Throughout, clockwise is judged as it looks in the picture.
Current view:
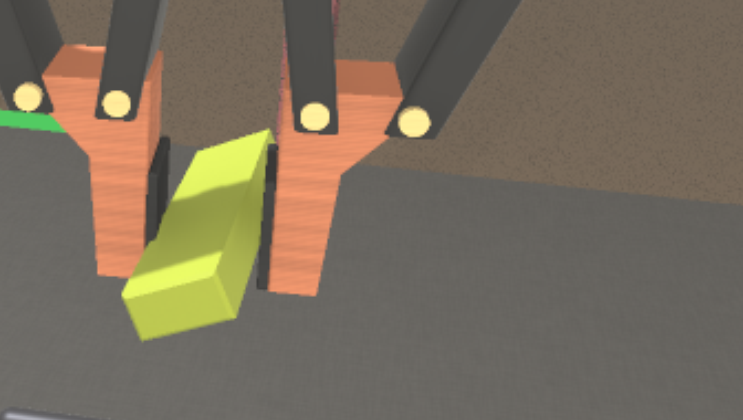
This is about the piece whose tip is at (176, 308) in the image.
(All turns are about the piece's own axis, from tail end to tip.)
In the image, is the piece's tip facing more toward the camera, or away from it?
Toward
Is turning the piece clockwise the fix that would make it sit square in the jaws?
Yes
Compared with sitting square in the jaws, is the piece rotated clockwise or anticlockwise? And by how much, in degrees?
24° anticlockwise
